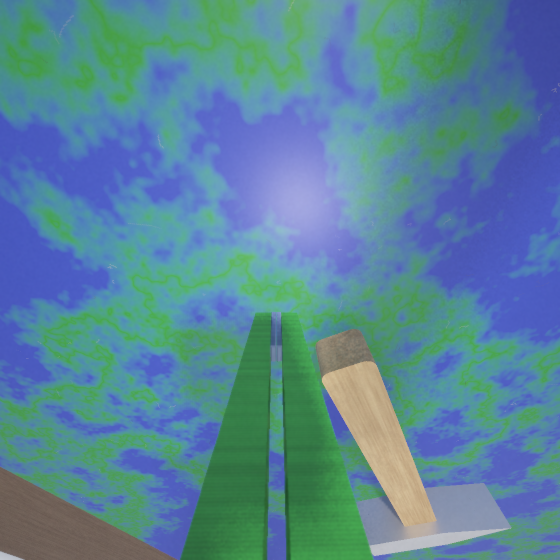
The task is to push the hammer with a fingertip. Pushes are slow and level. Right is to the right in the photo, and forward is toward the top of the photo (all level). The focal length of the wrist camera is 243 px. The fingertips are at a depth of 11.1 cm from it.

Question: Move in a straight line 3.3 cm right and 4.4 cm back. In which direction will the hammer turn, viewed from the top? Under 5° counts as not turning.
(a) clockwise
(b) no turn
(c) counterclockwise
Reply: b
